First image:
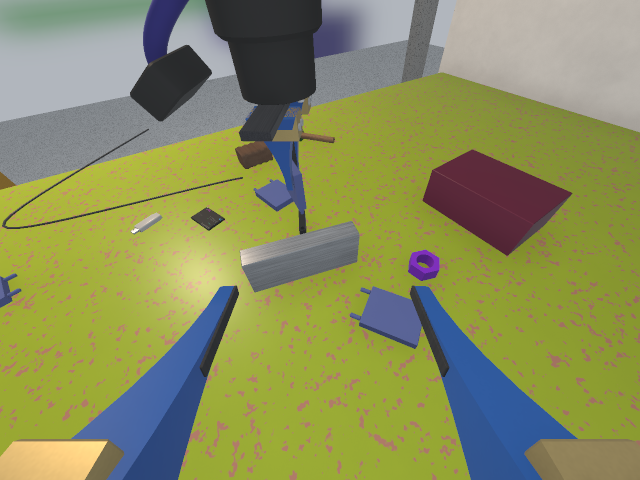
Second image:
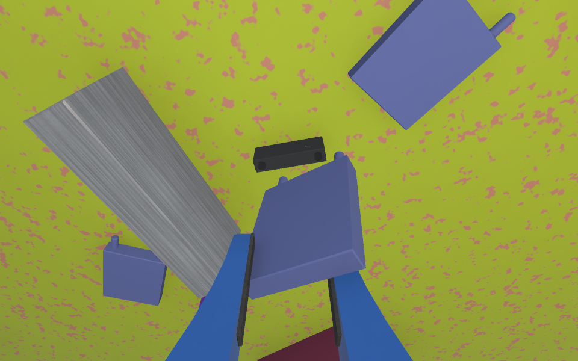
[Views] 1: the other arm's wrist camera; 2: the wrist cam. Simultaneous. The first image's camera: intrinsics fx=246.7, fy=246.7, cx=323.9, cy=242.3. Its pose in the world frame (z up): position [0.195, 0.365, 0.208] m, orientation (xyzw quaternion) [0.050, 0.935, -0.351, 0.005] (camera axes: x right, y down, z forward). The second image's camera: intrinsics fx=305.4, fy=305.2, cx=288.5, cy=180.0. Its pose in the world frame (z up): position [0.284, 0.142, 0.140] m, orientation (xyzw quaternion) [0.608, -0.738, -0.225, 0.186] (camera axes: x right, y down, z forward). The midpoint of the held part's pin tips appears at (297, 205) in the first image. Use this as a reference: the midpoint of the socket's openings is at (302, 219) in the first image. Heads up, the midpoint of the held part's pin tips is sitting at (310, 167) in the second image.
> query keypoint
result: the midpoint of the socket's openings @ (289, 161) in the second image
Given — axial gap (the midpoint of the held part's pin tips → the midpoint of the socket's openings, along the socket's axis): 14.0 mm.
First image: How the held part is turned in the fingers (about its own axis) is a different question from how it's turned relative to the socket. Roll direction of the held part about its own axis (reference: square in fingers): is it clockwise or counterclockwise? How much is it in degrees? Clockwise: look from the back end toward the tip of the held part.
32° counterclockwise
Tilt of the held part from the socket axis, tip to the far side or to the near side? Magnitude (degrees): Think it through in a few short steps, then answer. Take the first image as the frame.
Tip at (297, 205)
20 mm back along its center line: (295, 192)
If it were straight, that would be at (295, 190)
The difference has a component of 1.4 px to the near side
At about 0.57 px/mm, that's 1.4 / 0.57 = 2.5 mm
Its back end leans asin(2.5 / 20) = 7° that way, so its tip points to the far side
So: 7° to the far side
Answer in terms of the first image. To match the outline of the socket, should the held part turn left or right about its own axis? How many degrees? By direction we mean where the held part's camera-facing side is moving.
21° left
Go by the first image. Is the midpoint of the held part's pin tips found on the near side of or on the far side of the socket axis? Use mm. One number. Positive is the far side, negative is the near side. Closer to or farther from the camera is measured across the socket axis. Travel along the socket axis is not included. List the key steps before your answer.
The first image: tip at (297, 205), socket at (302, 219)
The second image: tip at (310, 167), socket at (289, 161)
Let g be the gap along the axis, d the offset away from the first image's camera, and s the offset to the right in the first image
s ≈ -2.4 mm
In the first image it looks 17.0 mm out along the axis: 0.73 g + 0.68 d = 17.0
In the second image it looks 8.9 mm across the axis (right is positive): 0.96 d + 0.26 s = 8.9
Solving: g = 14.0 mm, d = 9.9 mm
So: 9.9
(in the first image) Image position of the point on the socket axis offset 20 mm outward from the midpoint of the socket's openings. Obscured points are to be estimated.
(299, 206)
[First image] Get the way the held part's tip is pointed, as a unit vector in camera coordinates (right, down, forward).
[0.04, 0.56, 0.83]
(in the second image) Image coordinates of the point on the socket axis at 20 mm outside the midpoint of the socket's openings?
(289, 184)
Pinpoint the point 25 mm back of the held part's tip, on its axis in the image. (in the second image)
(305, 204)
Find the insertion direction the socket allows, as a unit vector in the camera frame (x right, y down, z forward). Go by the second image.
[0.00, -0.56, 0.83]
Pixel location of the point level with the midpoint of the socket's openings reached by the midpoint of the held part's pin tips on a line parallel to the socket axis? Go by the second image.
(308, 151)
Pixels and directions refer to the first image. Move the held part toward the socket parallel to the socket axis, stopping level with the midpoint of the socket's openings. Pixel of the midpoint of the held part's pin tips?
(299, 214)
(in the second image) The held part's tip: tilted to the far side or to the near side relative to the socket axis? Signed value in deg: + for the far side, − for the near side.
-1
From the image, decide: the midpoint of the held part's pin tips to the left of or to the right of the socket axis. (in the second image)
Right
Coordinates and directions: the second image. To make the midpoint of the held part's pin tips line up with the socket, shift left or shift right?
Left
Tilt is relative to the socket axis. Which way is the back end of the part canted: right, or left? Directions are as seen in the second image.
It's canted left.
